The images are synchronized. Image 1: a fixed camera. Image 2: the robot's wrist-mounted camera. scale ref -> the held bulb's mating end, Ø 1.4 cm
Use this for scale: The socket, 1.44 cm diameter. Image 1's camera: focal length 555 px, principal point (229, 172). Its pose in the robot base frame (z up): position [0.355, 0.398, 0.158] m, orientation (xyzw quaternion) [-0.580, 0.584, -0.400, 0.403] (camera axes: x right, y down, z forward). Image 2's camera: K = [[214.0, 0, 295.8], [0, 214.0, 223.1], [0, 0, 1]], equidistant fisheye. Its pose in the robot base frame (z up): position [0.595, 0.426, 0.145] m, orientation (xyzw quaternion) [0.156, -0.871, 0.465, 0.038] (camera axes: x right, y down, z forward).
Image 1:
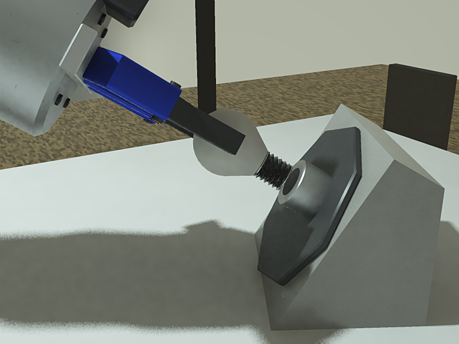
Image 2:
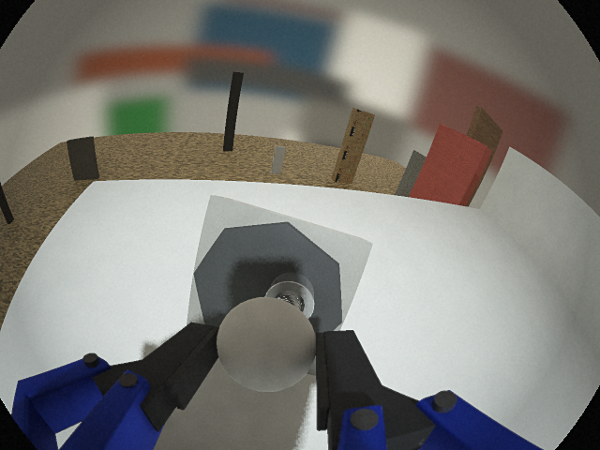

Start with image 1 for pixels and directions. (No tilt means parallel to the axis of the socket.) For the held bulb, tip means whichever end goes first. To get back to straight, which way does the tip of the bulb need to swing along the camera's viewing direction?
Away from the camera
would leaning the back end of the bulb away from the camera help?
no
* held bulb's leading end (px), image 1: (285, 178)
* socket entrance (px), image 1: (291, 181)
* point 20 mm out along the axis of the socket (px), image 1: (254, 161)
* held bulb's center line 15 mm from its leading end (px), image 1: (257, 161)
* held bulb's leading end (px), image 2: (288, 307)
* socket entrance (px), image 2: (288, 305)
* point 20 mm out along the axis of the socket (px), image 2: (283, 326)
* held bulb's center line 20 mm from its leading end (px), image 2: (276, 327)
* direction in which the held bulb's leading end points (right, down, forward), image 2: [0.17, 0.00, 0.98]
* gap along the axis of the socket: 3.2 mm
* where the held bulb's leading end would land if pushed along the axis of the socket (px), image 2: (288, 304)
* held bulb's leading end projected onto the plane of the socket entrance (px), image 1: (291, 181)
